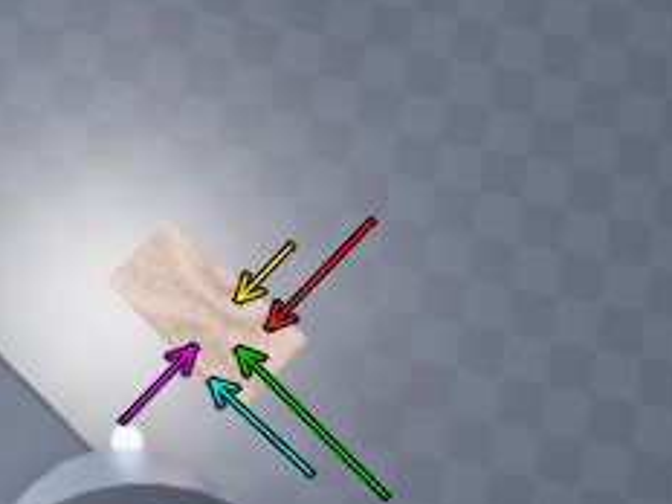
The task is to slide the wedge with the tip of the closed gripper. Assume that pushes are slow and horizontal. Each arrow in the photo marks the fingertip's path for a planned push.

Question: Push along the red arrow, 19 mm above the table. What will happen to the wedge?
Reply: It slides, and turns clockwise by about 15° (seen from above).
